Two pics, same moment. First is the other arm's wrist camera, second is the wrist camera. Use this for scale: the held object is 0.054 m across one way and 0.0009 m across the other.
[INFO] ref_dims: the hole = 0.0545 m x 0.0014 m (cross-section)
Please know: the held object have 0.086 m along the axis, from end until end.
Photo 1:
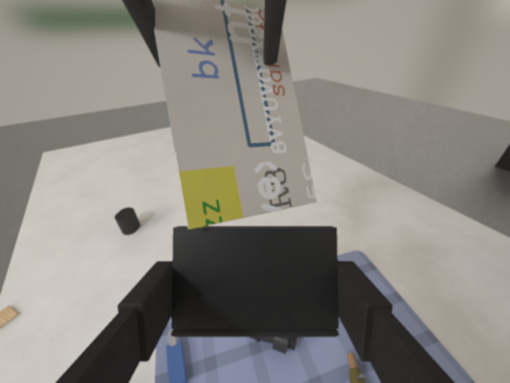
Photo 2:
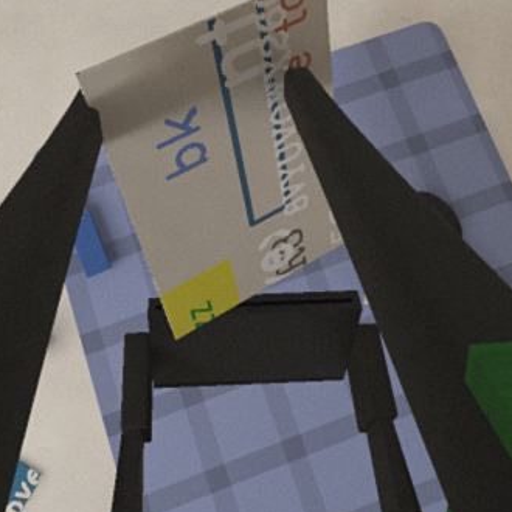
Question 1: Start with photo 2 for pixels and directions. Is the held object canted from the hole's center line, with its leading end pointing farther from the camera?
yes

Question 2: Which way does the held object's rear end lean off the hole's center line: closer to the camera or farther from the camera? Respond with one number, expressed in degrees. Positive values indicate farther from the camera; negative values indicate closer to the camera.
-2

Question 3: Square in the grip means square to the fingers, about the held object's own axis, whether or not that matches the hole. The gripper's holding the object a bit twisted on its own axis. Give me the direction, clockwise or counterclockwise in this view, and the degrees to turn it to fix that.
Clockwise, 25°

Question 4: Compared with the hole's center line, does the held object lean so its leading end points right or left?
right

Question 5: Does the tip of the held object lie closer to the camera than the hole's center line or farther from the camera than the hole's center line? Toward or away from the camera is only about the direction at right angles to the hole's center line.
farther

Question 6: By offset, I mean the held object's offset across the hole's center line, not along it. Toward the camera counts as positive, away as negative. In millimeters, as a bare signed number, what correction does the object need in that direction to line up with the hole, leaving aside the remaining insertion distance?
1.8

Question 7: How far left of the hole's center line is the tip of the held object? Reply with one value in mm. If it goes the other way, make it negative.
-1.9

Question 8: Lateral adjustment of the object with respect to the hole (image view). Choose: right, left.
Left

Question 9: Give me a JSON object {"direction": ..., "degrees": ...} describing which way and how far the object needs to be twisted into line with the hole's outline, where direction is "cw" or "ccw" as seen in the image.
{"direction": "cw", "degrees": 25}

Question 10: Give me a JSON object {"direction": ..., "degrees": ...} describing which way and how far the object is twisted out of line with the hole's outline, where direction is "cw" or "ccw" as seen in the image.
{"direction": "ccw", "degrees": 25}
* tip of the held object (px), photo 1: (260, 214)
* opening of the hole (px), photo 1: (255, 226)
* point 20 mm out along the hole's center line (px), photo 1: (255, 173)
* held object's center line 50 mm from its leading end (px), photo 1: (237, 87)
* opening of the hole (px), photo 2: (254, 303)
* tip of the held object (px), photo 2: (263, 288)
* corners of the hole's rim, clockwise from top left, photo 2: (159, 304), (348, 297), (349, 301), (159, 308)
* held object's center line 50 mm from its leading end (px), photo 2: (235, 155)
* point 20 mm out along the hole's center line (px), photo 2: (258, 256)
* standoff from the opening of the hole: 4.5 mm
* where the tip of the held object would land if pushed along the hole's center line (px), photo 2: (262, 298)
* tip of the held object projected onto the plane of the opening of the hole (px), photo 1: (260, 226)
